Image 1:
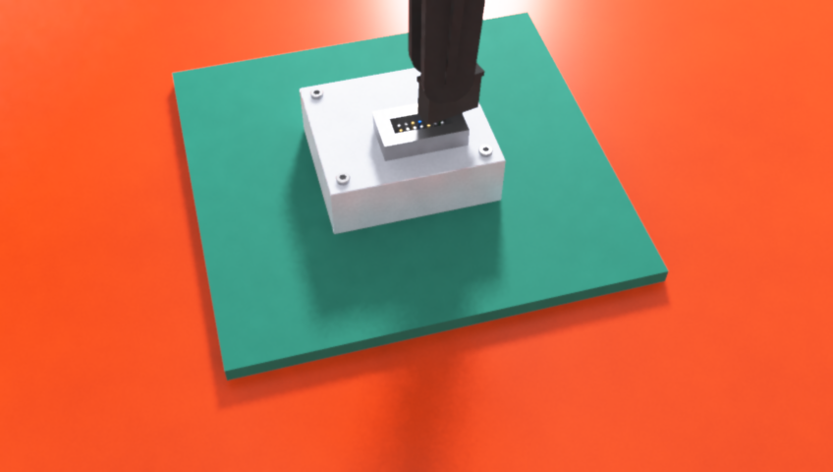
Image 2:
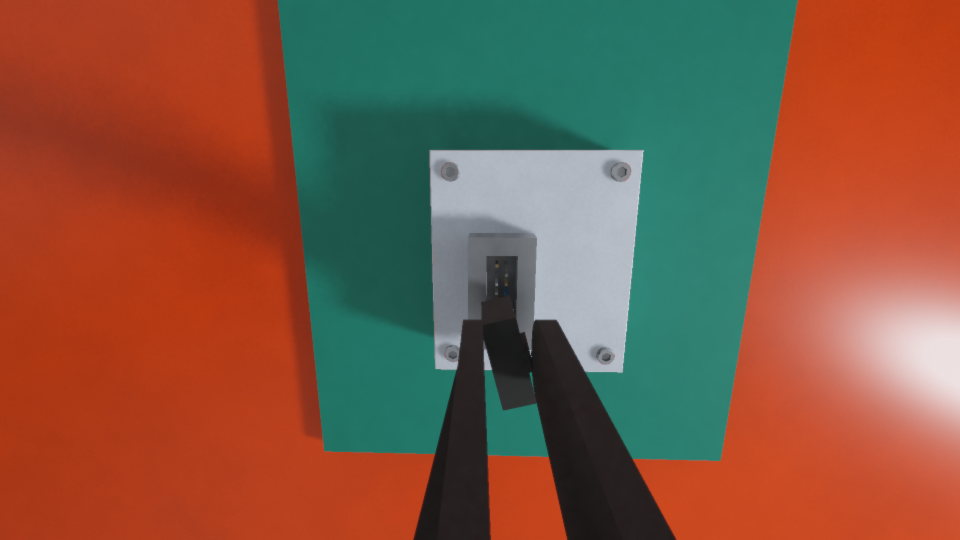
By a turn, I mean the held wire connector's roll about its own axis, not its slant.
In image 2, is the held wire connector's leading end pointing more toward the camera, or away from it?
Away

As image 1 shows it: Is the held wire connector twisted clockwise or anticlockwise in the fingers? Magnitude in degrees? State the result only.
Anticlockwise, 14.0 deg

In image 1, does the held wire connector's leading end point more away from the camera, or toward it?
Away
